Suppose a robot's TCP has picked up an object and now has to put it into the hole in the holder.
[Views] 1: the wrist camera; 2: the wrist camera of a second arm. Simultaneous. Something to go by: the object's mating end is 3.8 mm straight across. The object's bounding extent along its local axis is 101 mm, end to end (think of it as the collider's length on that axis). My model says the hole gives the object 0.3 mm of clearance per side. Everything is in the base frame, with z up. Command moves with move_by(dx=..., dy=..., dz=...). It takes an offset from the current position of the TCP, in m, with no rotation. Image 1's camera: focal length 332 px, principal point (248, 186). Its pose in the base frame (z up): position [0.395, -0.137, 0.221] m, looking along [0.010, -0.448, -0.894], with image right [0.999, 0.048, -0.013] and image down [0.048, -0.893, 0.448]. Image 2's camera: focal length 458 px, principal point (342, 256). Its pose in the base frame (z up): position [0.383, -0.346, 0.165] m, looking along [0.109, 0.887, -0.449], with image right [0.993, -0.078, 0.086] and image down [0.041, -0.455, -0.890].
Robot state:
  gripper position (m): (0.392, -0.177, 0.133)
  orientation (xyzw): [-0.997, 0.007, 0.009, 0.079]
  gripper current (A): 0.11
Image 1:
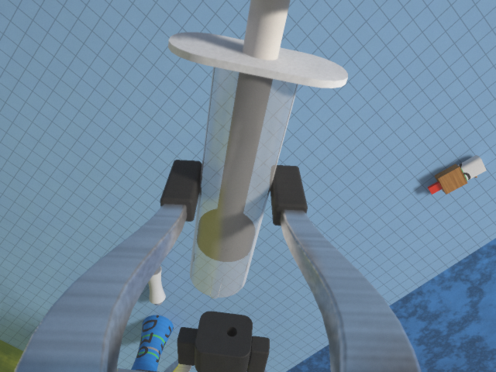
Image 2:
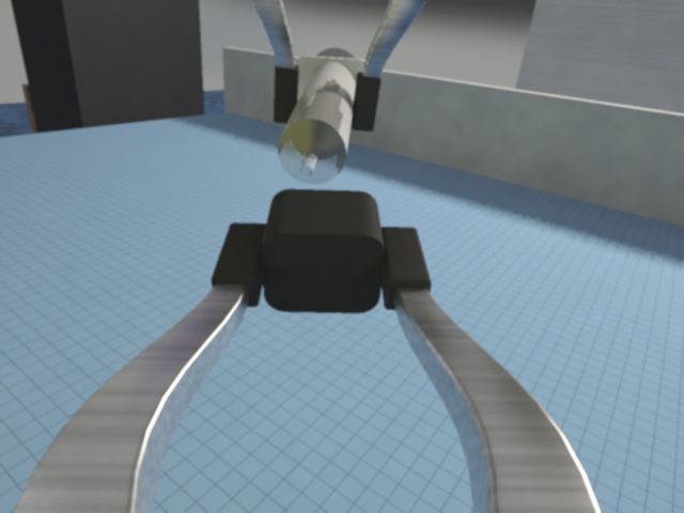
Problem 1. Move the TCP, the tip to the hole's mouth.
move_by(dx=0.007, dy=-0.026, dz=-0.006)
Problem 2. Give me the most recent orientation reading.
[-0.997, 0.007, 0.009, 0.079]
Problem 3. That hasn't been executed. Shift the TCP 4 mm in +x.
move_by(dx=0.004, dy=0.000, dz=0.000)
